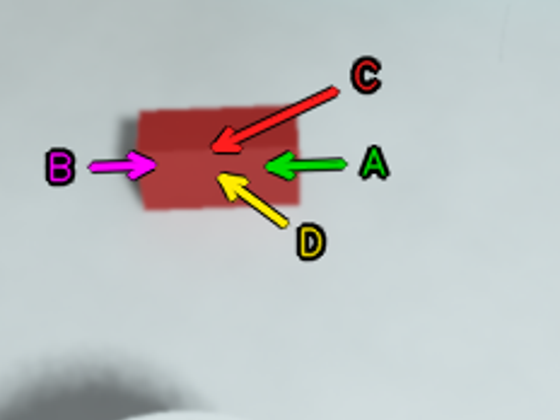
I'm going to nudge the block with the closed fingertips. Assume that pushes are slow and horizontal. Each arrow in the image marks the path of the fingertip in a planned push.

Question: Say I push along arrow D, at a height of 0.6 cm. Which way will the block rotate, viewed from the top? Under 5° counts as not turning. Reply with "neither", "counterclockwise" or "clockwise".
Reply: counterclockwise
